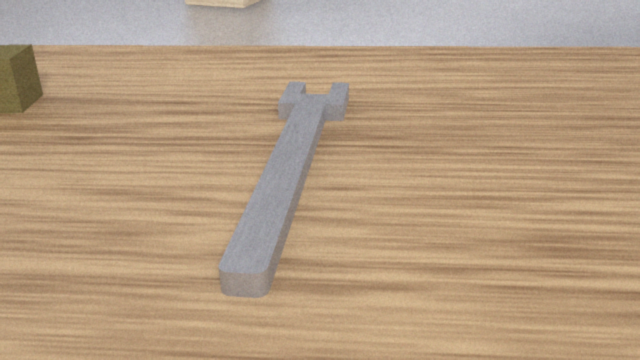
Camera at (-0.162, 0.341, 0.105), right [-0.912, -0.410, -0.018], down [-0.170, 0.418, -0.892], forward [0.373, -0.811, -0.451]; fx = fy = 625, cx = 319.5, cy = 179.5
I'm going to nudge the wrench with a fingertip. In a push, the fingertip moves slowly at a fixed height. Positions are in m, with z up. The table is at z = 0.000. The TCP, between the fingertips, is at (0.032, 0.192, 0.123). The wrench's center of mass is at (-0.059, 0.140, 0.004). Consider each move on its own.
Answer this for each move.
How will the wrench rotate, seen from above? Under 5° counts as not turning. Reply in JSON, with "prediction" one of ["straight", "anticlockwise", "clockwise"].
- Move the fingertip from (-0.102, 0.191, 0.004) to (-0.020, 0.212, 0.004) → {"prediction": "clockwise"}
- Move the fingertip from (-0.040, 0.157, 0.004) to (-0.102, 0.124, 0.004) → {"prediction": "anticlockwise"}
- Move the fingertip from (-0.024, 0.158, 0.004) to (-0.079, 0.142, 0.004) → {"prediction": "anticlockwise"}
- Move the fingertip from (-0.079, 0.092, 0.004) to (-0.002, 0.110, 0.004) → {"prediction": "anticlockwise"}
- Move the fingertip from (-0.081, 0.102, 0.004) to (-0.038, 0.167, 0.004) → {"prediction": "anticlockwise"}
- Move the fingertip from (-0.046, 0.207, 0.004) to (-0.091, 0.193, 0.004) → {"prediction": "anticlockwise"}
